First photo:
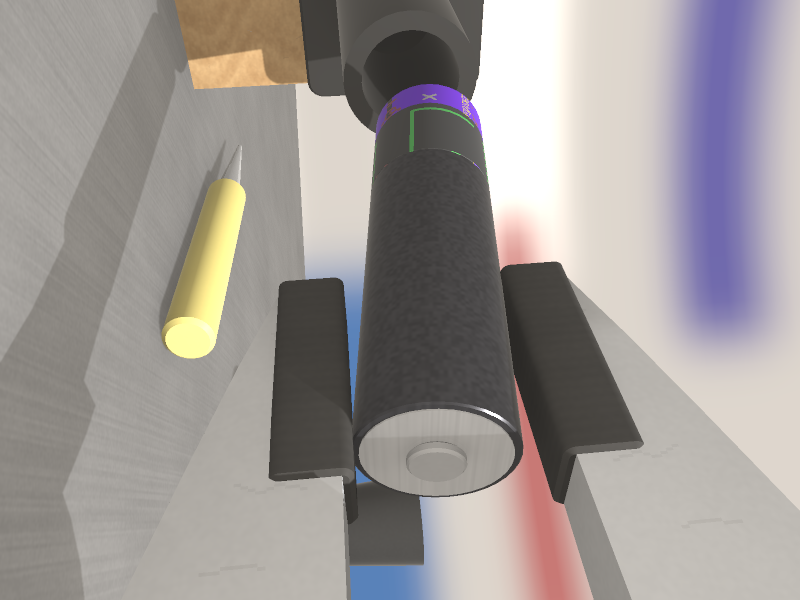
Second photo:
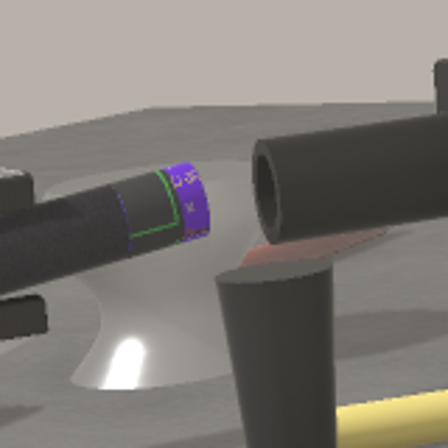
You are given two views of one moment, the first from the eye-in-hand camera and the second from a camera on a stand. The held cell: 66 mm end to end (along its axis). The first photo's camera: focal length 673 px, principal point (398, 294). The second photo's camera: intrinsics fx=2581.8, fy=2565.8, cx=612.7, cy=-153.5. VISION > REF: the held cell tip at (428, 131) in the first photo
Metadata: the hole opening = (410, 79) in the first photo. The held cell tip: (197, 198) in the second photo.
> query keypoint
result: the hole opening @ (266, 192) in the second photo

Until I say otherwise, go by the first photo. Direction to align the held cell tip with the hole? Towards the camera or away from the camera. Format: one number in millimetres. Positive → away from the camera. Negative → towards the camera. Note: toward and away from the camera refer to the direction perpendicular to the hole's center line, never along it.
-2.5
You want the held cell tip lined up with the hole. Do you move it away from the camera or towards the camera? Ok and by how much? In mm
Towards, 2.5 mm
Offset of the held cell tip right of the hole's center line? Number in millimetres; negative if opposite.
0.5
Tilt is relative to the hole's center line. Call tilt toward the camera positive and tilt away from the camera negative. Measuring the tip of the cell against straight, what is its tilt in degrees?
+2°
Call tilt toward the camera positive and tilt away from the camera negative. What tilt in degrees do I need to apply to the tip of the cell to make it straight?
-2°
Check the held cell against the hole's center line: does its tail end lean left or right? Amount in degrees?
Left, 8 deg
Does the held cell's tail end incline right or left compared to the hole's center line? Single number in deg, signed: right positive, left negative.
-8
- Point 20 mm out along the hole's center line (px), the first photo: (423, 127)
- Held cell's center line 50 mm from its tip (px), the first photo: (433, 348)
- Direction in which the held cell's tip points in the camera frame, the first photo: [0.02, -0.70, 0.71]
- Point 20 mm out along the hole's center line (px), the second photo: (184, 204)
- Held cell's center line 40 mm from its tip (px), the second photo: (33, 245)
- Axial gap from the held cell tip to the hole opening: 17.3 mm
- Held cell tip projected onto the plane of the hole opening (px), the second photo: (267, 188)
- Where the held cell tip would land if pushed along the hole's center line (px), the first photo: (416, 90)
